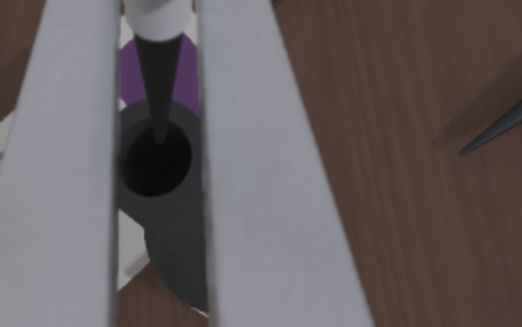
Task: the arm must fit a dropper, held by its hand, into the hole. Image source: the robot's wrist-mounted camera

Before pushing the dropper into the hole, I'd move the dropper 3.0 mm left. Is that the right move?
No. Swing the dropper's rear end 12.1 degrees left and 13.2 degrees toward the bottom of the picture, pivoting on its tip. Then make that move, and slide it straight in.
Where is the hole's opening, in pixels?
(152, 156)
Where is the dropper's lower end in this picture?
(160, 139)
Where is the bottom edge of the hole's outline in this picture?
(153, 197)
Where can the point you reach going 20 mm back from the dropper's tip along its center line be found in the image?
(158, 59)
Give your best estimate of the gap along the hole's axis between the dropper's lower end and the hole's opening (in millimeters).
8.5
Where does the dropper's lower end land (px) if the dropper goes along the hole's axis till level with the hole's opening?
(173, 155)
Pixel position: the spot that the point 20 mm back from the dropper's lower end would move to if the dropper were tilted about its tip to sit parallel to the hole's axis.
(122, 96)
